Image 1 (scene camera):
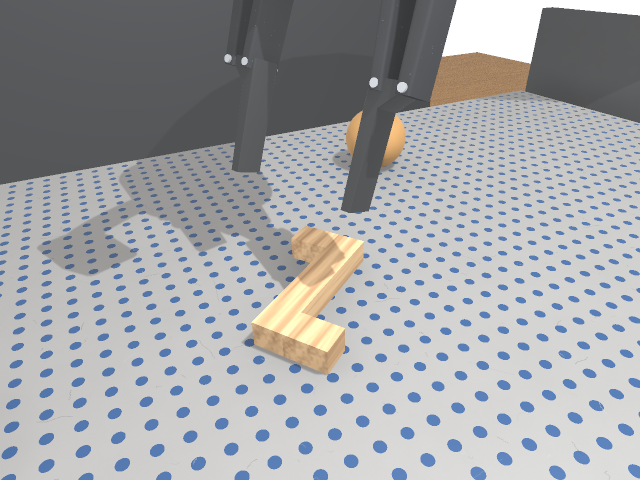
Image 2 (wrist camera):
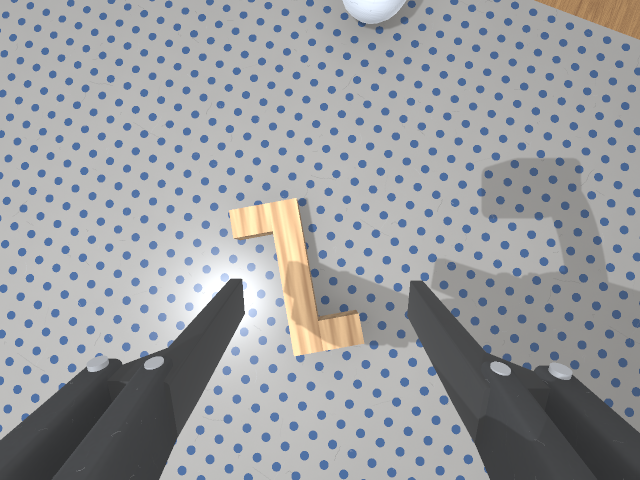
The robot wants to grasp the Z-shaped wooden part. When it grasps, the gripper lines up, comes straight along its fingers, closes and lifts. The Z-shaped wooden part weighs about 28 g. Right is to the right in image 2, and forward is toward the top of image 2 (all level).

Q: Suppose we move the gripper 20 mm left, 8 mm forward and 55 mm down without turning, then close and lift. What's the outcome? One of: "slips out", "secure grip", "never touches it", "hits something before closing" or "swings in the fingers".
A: secure grip

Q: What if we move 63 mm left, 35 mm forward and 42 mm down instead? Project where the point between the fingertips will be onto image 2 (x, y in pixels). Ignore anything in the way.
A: (226, 233)

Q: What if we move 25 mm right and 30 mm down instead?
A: (368, 291)
